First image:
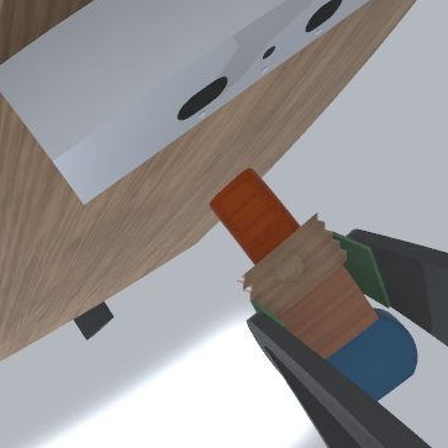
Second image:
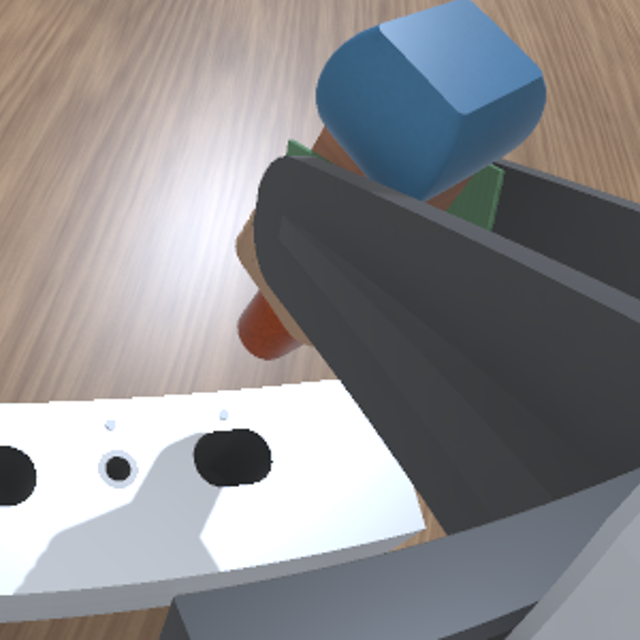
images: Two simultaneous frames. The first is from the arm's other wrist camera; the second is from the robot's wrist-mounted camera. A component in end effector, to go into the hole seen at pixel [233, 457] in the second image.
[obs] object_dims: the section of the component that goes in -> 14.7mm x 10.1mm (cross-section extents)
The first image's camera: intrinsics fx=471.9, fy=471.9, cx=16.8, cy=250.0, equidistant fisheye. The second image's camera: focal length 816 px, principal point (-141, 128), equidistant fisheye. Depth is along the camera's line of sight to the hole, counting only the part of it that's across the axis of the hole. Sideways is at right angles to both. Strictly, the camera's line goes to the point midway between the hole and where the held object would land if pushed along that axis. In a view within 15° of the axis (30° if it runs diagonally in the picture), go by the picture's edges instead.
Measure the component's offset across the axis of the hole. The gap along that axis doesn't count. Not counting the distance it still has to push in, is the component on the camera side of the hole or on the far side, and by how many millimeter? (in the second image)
On the far side, 12.4 mm.
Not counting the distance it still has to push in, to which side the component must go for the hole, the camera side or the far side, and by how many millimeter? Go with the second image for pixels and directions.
To the camera side, 12.4 mm.
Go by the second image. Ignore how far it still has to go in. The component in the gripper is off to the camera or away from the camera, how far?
Away from the camera, 12.4 mm.
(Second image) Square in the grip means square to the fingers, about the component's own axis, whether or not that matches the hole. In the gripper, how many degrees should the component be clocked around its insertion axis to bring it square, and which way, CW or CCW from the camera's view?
20° CW
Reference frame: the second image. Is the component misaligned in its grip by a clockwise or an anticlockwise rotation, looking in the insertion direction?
Anticlockwise
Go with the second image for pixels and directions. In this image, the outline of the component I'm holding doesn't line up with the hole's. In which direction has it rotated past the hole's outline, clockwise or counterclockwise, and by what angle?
Counterclockwise, 20°.
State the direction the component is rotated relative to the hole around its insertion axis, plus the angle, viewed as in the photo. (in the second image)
counterclockwise, 20°
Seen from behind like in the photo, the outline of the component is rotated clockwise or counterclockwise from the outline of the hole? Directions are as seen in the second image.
counterclockwise
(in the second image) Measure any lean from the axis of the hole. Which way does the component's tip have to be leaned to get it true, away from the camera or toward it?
Toward
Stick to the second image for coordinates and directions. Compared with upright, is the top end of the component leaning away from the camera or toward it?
toward
